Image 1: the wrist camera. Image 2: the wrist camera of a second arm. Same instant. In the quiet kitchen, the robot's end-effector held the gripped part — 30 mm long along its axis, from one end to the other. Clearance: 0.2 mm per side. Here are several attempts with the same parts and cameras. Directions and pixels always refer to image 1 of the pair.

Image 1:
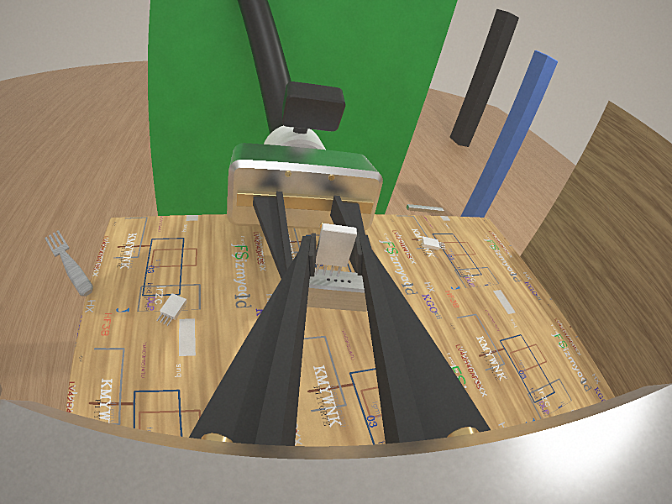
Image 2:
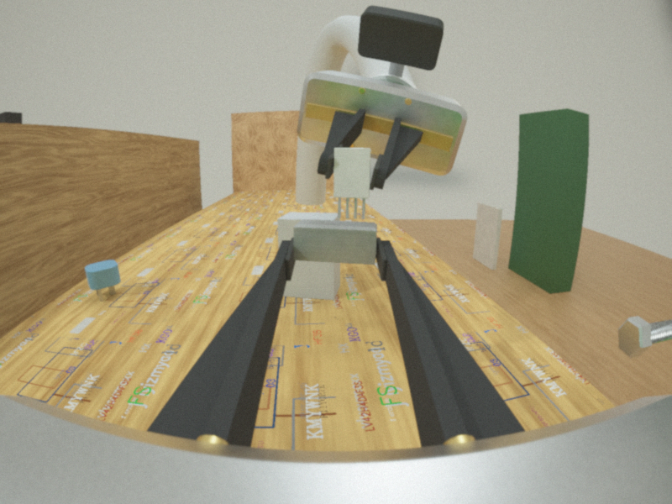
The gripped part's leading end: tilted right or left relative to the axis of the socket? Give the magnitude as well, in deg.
left, 1 degree
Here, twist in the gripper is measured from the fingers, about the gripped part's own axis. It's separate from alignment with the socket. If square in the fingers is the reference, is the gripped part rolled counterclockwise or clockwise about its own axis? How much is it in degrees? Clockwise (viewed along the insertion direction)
counterclockwise, 1 degree
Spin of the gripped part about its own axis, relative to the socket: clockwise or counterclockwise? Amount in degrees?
clockwise, 1 degree
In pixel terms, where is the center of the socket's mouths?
(338, 280)

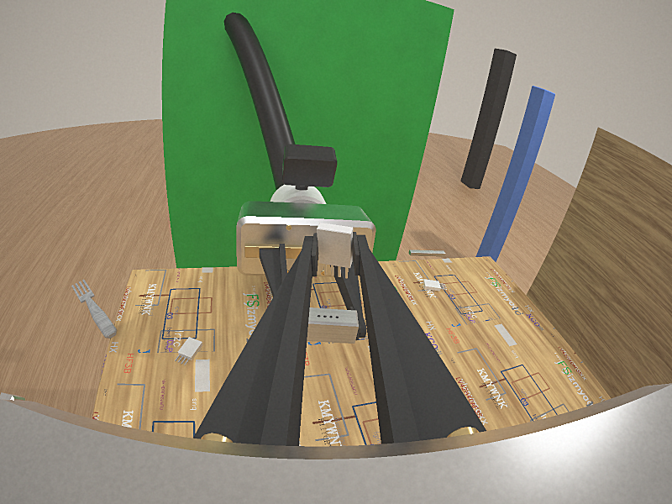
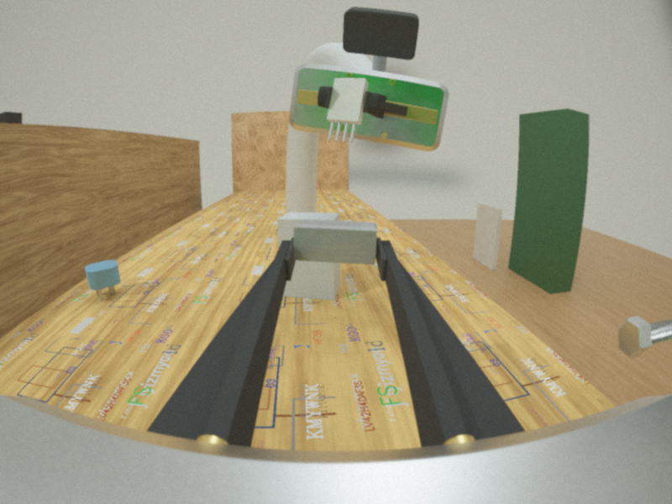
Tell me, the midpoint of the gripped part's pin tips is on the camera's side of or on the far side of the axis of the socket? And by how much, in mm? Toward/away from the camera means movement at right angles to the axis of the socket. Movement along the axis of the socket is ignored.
camera's side, 7.9 mm
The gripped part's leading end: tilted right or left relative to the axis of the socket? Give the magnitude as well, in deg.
right, 7 degrees
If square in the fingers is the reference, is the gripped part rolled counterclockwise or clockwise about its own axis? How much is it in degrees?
clockwise, 15 degrees
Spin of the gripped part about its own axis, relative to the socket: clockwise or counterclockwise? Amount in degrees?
clockwise, 15 degrees
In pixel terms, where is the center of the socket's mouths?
(327, 316)

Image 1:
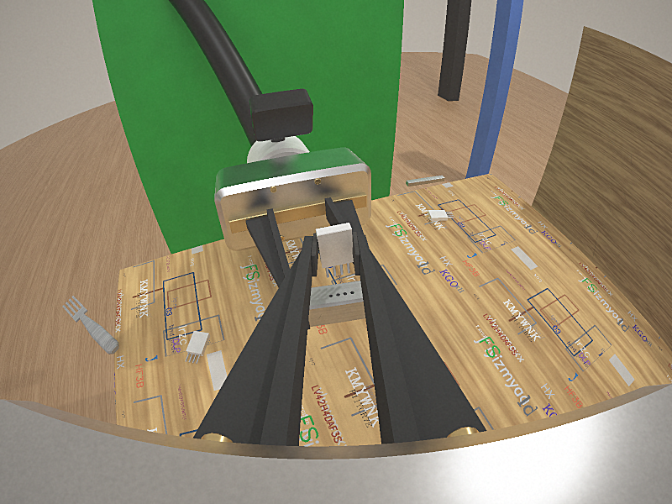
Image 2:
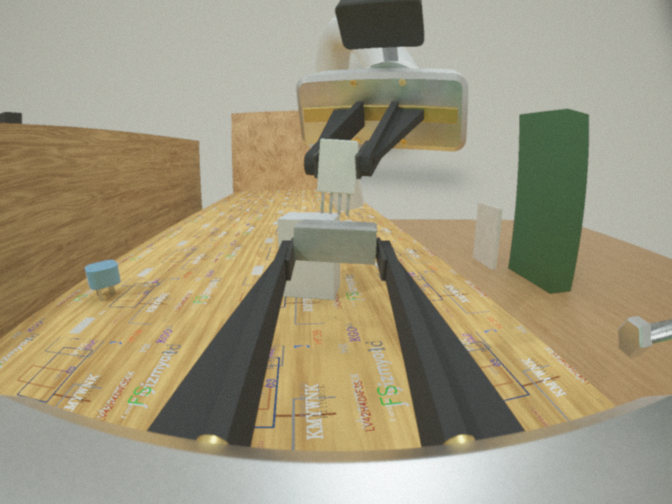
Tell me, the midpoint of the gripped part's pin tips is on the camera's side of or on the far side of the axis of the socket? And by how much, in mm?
far side, 8.3 mm
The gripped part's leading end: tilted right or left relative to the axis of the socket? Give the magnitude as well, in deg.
right, 3 degrees
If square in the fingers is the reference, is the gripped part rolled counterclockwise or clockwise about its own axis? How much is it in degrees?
counterclockwise, 11 degrees
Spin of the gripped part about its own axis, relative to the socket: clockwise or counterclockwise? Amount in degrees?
counterclockwise, 2 degrees
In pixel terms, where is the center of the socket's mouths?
(341, 294)

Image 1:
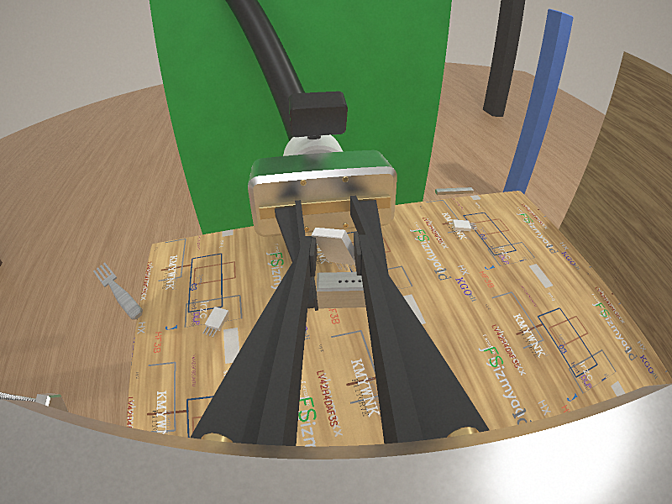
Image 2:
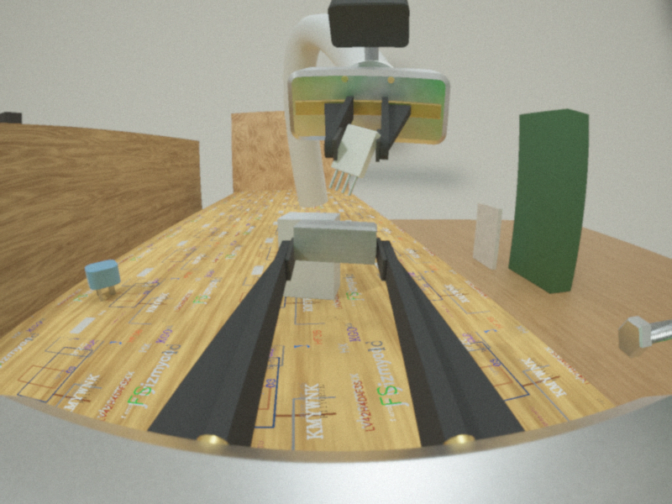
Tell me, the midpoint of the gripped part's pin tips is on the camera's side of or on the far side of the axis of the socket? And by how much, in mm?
camera's side, 4.2 mm
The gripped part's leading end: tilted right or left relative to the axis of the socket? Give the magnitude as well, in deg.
right, 19 degrees
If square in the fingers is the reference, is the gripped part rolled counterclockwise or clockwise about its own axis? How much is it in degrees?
clockwise, 24 degrees
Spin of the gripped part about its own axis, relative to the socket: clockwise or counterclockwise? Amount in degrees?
clockwise, 25 degrees
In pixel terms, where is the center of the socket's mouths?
(349, 281)

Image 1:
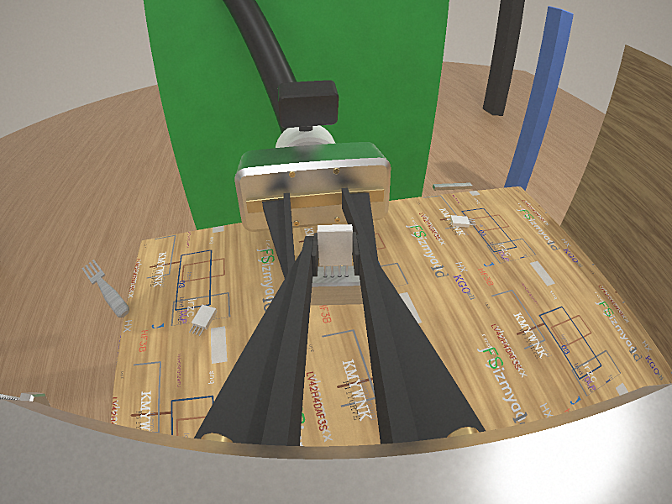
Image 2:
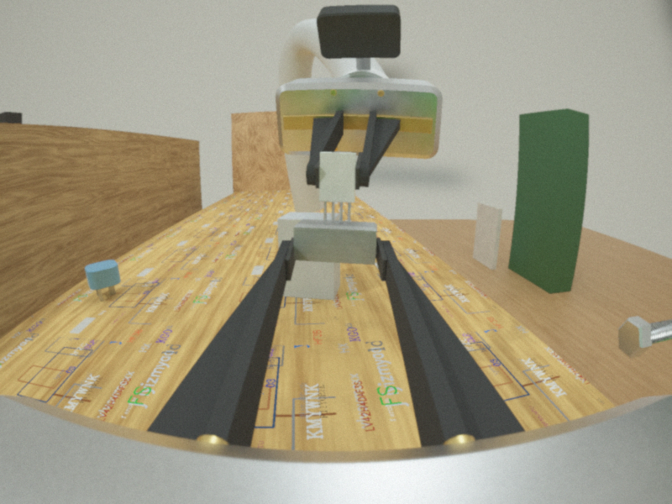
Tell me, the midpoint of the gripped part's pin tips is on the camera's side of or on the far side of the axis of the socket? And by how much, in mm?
0.0 mm
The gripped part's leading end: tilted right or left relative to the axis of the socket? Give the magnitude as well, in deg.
0 degrees
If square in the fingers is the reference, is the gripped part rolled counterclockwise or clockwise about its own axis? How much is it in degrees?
0 degrees
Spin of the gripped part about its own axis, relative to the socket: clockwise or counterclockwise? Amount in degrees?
0 degrees
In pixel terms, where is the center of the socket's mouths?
(336, 275)

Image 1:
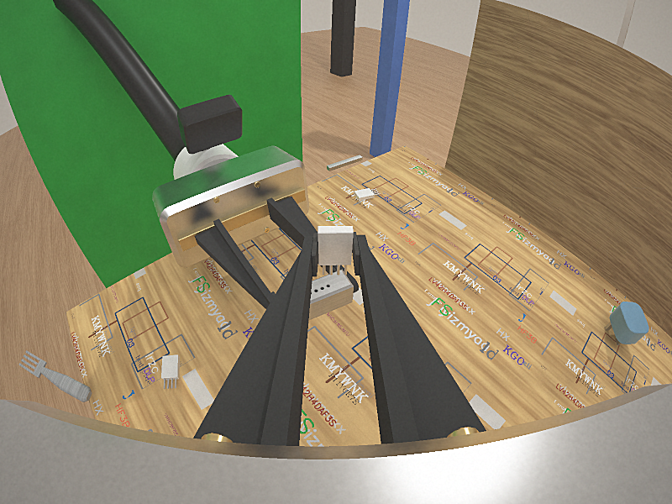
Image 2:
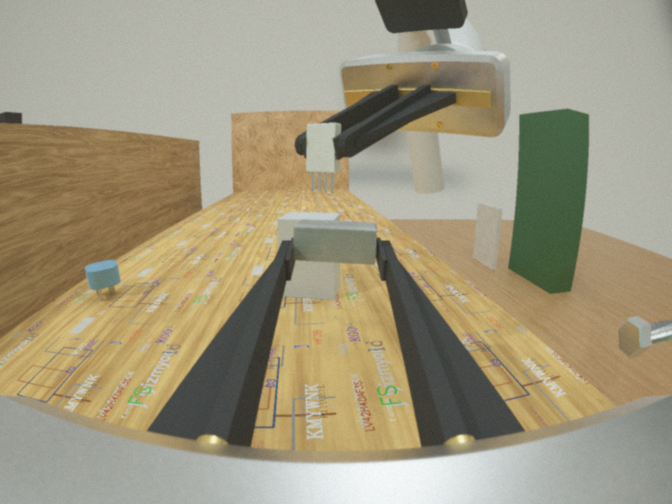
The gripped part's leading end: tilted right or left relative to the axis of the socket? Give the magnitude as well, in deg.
0 degrees
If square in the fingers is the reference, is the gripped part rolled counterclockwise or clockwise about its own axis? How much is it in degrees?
0 degrees
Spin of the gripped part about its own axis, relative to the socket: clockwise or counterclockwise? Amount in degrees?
clockwise, 26 degrees
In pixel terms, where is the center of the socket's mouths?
(319, 289)
